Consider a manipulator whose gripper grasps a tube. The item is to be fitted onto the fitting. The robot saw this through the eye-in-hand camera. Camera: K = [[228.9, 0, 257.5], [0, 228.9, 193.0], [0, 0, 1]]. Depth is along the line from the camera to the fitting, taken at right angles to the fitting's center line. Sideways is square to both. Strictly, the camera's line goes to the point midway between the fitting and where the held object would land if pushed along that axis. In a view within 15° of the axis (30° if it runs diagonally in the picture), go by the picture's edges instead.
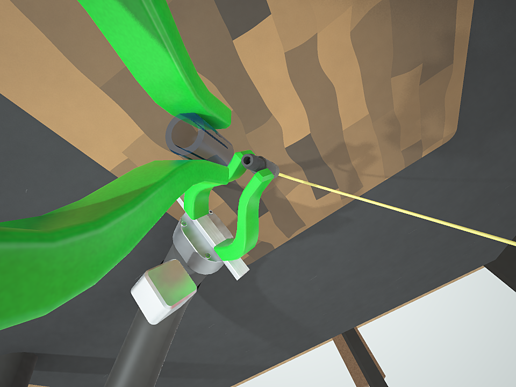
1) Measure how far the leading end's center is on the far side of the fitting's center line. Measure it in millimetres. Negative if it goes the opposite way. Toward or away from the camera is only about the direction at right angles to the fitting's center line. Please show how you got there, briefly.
Leading end at (218, 154), fitting at (247, 160)
Gap along the axis ≈ 37.0 mm
Pushed straight on, it lands at (248, 166)
Its miss has a component of 3.8 px to the near side
Scale that way ≈ 1.57 px/mm
Offset = 3.8 / 1.57 = 2.4 mm
Answer: -2.4

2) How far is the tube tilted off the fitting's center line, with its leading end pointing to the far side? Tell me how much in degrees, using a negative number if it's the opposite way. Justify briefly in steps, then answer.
If it were straight, the tube would be seen about 31° from end-on
It's seen about 31° from end-on
Its tail end leans 31 - 31 = 0°
Answer: 0

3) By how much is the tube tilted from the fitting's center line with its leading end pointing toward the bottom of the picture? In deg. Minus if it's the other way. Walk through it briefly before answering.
Leading end at (218, 154)
20 mm back along its center line: (192, 138)
If it were straight, that would be at (190, 143)
The difference has a component of 5.7 px toward the top of the picture
At about 2.86 px/mm, that's 5.7 / 2.86 = 2.0 mm
Its tail end leans asin(2.0 / 20) = 6° that way, so its leading end points toward the bottom of the picture
Answer: 6
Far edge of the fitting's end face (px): (241, 158)
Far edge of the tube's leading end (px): (204, 148)
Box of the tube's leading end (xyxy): [202, 137, 234, 171]
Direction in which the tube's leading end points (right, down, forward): [0.28, 0.12, 0.95]
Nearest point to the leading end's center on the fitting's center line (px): (215, 146)
